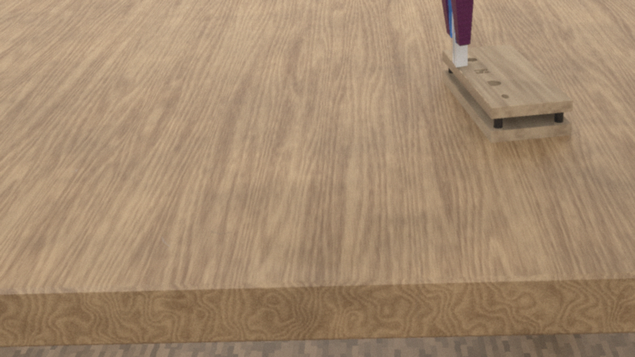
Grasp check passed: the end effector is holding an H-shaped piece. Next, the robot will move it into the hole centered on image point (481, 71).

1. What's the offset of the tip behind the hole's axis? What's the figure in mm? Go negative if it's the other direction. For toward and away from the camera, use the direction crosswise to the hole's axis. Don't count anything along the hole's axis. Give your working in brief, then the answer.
Tip at (460, 63), hole at (481, 71)
Gap along the axis ≈ 1.9 mm
Pushed straight in, it lands at (460, 66)
Its miss has a component of 4.5 px away from the viewer
Scale that way ≈ 0.49 px/mm
Offset = 4.5 / 0.49 = 9.2 mm
So: 9.2
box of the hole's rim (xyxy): [473, 68, 489, 73]
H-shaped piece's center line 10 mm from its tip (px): (460, 49)
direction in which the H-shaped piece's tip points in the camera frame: [0.09, 0.83, 0.55]
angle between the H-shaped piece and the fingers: 7°
